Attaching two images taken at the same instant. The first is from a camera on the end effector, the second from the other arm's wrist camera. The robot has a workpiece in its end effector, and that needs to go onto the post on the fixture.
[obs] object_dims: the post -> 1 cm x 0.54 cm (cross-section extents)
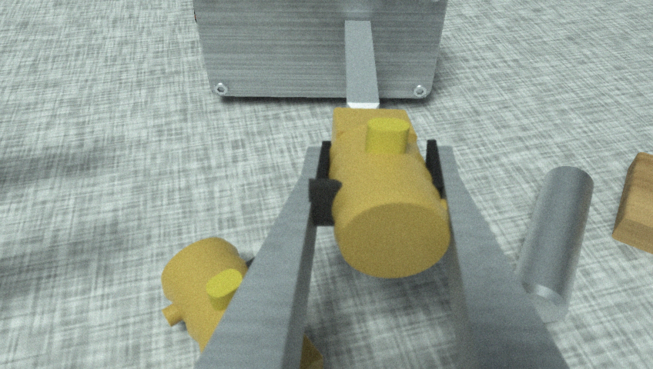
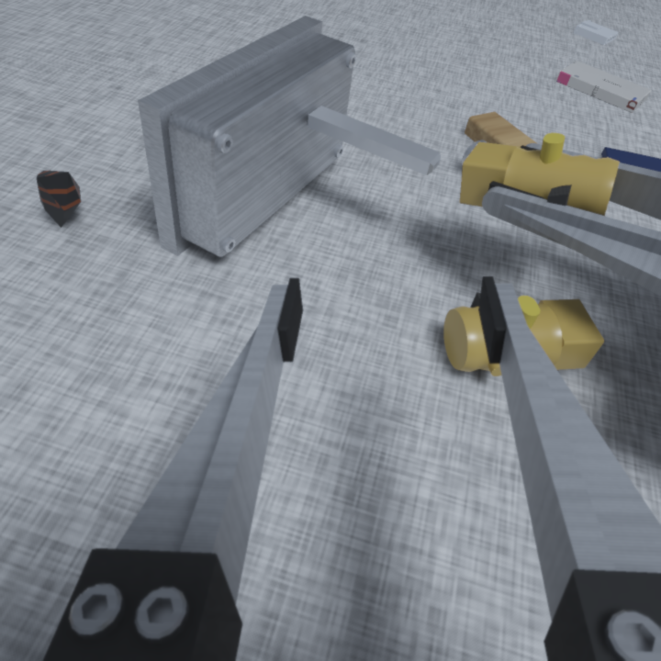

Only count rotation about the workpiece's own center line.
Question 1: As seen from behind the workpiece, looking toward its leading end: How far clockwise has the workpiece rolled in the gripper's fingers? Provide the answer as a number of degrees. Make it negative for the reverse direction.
+6.3

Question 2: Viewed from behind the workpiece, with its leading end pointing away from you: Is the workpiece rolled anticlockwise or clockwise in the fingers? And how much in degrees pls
6.3° clockwise

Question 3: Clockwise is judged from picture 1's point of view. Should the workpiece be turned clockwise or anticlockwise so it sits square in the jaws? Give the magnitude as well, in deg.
6.3° anticlockwise
